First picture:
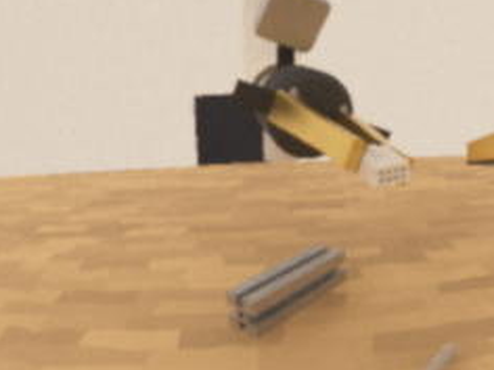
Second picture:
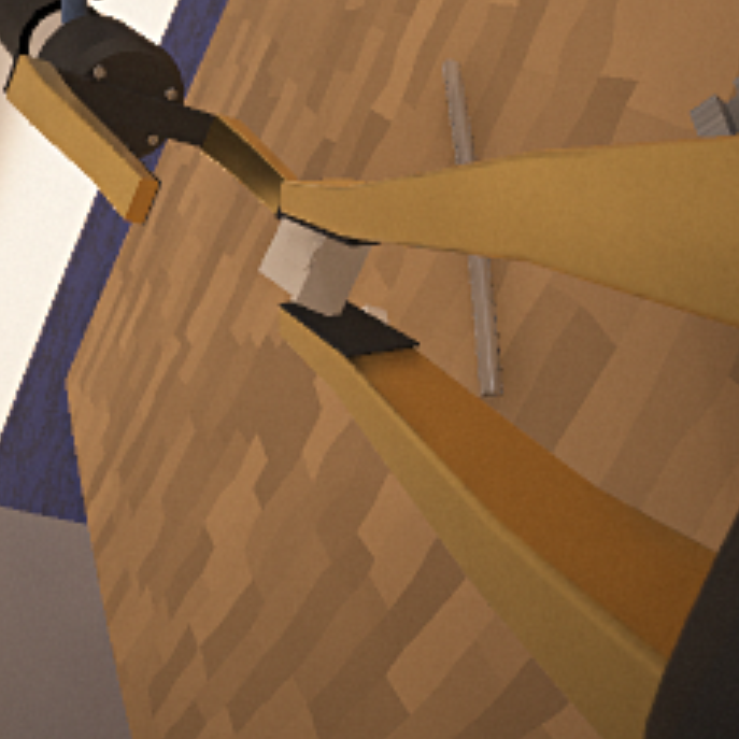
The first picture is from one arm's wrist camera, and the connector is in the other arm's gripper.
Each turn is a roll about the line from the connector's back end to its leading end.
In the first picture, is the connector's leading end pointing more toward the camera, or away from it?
toward
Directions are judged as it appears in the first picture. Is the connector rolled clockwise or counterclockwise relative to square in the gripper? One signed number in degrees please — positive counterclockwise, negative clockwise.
26
